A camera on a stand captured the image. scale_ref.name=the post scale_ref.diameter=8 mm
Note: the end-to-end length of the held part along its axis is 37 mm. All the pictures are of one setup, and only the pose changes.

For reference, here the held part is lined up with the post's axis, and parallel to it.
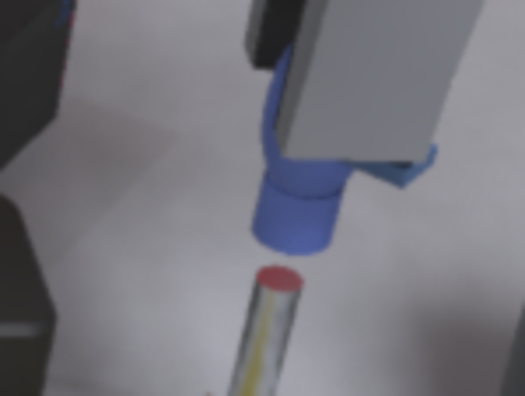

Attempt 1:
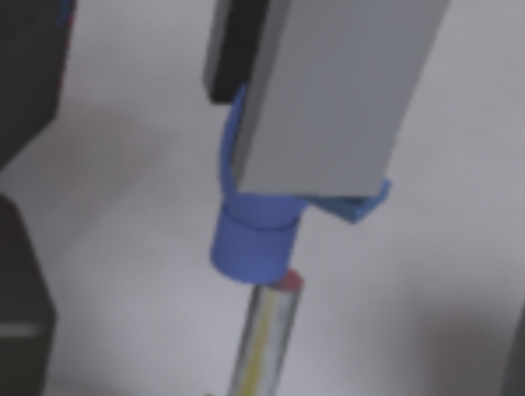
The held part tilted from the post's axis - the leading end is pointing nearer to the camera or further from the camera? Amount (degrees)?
further, 2°

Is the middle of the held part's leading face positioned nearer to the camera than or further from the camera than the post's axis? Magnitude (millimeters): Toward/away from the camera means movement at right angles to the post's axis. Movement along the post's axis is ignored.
further, 2.5 mm

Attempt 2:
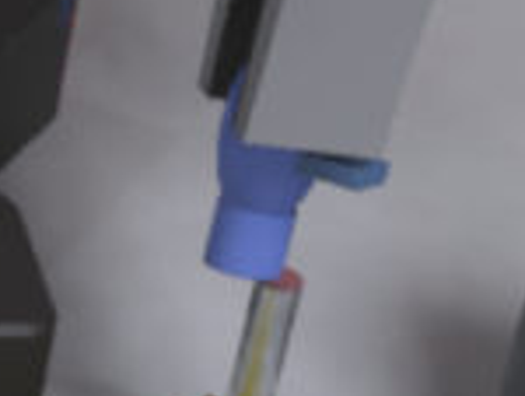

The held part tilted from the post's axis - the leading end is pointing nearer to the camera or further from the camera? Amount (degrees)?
nearer, 17°
